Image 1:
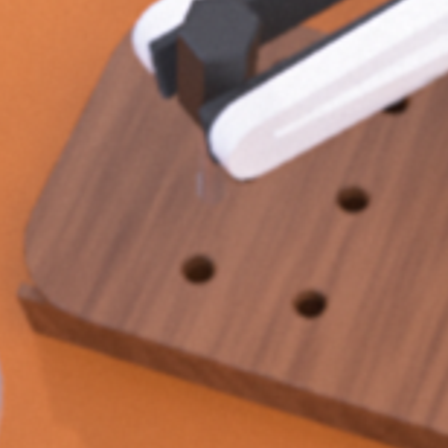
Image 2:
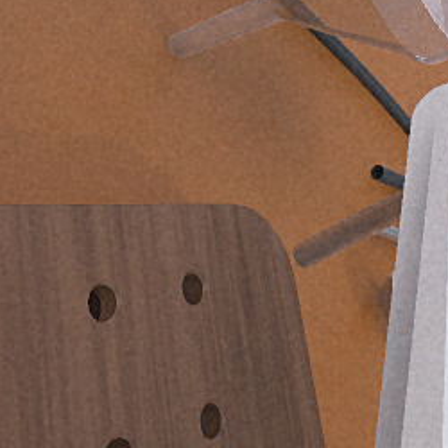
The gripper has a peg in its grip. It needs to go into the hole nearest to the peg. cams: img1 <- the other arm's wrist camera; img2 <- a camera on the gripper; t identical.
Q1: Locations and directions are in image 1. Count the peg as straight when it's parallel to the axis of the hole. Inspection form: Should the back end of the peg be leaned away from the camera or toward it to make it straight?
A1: The back end should be leaned 10° away from the camera.
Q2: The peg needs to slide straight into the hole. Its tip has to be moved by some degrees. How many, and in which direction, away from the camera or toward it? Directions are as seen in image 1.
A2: 10 degrees, toward the camera.
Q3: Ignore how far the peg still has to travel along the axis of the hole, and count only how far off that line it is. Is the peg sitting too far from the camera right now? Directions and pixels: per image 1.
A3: No
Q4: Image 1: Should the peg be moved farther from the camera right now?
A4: Yes
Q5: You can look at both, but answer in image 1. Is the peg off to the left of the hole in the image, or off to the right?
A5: It's off to the right.
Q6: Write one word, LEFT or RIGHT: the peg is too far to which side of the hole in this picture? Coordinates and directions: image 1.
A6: RIGHT
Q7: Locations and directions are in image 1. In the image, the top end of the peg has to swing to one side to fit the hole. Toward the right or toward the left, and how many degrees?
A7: Toward the left, 5°
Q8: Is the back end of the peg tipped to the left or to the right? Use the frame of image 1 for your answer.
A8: right
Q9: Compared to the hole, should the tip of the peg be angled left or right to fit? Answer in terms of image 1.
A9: Right.
